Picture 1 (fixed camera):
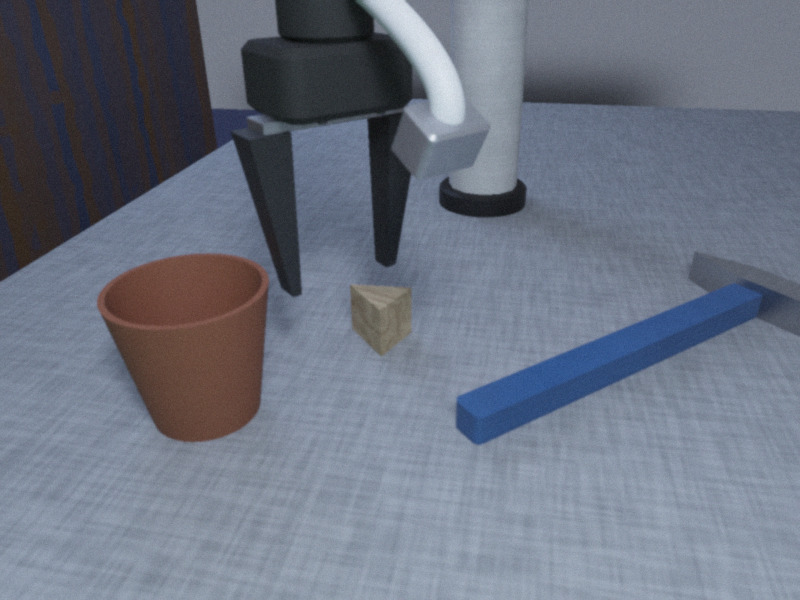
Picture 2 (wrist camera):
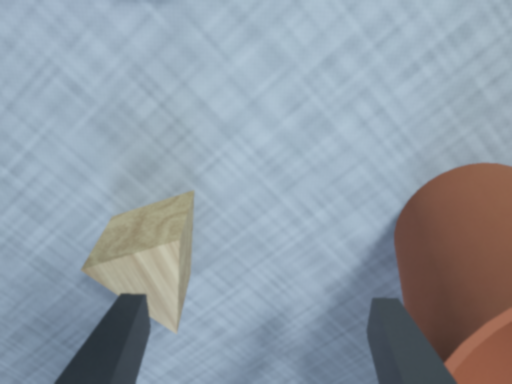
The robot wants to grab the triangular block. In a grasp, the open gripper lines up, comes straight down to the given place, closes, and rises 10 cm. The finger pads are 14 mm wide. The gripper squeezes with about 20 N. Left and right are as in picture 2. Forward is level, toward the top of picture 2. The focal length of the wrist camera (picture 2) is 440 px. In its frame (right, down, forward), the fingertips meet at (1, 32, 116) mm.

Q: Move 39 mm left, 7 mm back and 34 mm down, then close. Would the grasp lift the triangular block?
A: Yes
